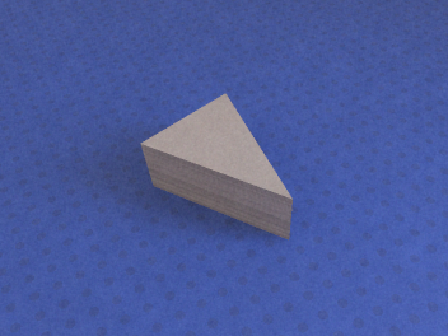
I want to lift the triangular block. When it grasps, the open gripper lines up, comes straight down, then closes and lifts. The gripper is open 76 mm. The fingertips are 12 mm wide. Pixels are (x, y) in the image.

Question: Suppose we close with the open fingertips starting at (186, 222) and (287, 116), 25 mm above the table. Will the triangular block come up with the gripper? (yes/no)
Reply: yes
